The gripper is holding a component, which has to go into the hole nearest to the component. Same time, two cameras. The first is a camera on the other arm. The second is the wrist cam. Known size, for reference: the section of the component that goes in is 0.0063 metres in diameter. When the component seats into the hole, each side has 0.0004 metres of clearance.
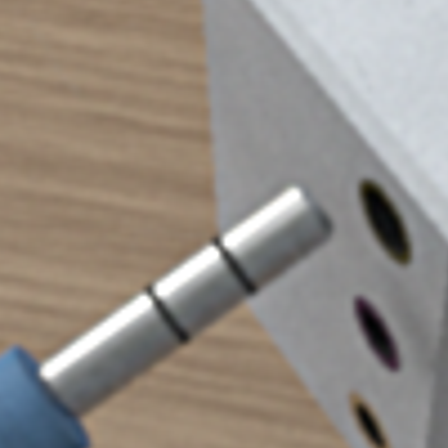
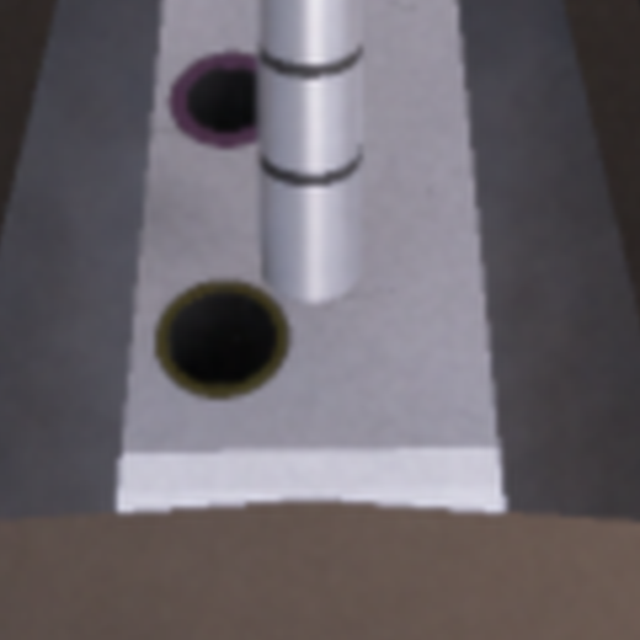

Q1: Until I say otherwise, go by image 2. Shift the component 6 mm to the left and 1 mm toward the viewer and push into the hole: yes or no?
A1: No. Tilt the component's back end 2 deg to the left and 19 deg toward the viewer, pivoting on its tip. Then make that move, and guide it straight in.
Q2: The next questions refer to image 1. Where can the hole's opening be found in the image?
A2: (385, 222)
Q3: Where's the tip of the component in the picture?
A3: (319, 205)
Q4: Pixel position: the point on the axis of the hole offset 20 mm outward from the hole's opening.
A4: (191, 321)
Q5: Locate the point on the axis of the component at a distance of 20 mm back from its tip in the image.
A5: (142, 332)
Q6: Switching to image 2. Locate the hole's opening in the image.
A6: (222, 338)
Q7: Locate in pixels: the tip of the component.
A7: (310, 282)
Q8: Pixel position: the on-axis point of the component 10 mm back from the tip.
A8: (310, 144)
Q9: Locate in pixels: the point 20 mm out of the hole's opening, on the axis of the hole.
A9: (208, 135)
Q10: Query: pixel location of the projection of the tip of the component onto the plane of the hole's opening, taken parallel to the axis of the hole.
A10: (311, 314)
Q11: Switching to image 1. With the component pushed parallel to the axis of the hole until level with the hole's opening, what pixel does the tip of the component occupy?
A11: (350, 190)
